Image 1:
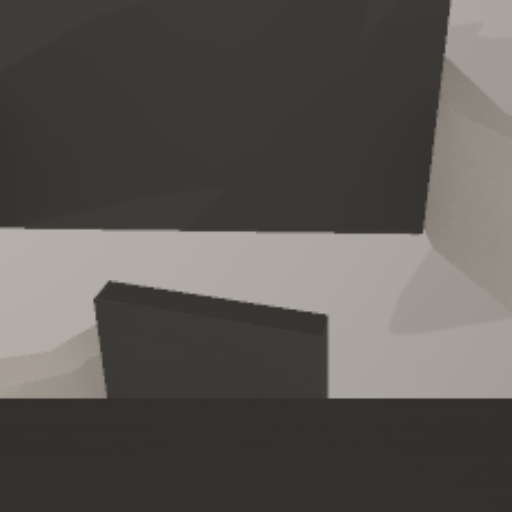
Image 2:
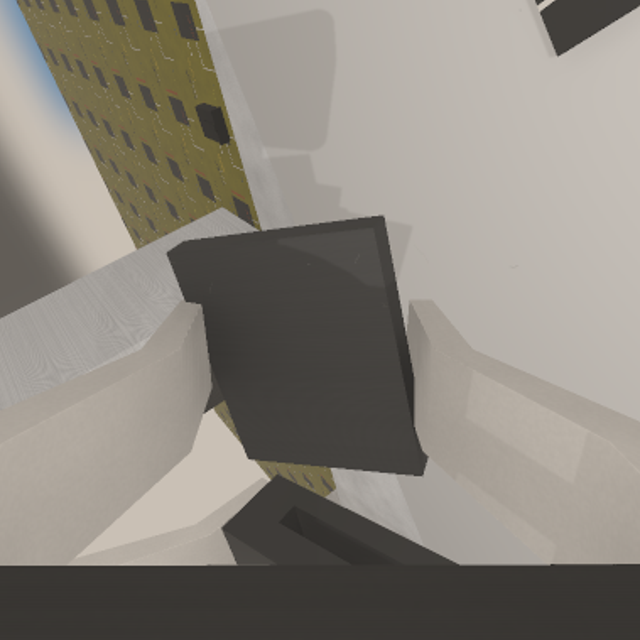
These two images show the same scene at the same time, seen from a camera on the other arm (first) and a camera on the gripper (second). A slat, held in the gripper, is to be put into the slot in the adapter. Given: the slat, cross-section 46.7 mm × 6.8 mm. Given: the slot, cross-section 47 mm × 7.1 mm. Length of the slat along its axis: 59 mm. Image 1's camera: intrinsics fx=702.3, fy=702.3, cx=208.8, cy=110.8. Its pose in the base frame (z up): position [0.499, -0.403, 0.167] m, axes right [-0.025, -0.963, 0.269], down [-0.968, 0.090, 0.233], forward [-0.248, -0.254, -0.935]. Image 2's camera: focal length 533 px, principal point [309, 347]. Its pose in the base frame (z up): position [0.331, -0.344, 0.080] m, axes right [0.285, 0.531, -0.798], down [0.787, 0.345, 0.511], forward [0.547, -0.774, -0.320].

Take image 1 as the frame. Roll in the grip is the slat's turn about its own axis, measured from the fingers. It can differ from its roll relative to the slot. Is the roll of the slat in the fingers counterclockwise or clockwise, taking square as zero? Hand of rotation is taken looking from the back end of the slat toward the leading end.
Clockwise

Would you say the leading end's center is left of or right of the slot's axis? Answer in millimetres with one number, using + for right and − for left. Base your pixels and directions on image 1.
3.6

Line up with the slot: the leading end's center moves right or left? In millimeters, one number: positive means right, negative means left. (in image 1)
-3.6

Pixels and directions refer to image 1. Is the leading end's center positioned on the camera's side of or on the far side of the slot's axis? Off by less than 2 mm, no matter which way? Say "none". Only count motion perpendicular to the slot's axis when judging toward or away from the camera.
Far side

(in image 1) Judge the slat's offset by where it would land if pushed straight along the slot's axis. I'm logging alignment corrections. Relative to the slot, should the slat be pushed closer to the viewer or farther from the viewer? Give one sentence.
It should be pushed closer to the viewer.

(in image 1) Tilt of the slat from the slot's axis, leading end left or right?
Left

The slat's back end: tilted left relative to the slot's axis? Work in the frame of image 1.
No

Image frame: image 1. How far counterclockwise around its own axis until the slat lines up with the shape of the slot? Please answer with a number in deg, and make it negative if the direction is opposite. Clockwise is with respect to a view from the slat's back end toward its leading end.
-17.8
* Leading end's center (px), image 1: [206, 306]
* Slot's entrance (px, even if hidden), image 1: [187, 193]
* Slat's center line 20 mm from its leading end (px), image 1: [212, 387]
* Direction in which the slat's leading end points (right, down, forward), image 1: [-0.06, -0.94, -0.35]
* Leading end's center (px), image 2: [333, 458]
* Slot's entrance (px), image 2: [350, 549]
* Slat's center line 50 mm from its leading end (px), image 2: [278, 275]
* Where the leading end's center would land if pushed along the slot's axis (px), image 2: [351, 530]
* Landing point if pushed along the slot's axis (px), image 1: [207, 180]

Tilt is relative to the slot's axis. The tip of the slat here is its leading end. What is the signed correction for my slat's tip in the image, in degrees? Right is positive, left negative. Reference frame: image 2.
-2.1°

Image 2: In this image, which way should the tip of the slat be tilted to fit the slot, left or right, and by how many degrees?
Left, 2.1 degrees

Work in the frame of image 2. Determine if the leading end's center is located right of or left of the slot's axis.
Right

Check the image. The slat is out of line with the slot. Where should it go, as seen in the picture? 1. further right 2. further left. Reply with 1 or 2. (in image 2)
2
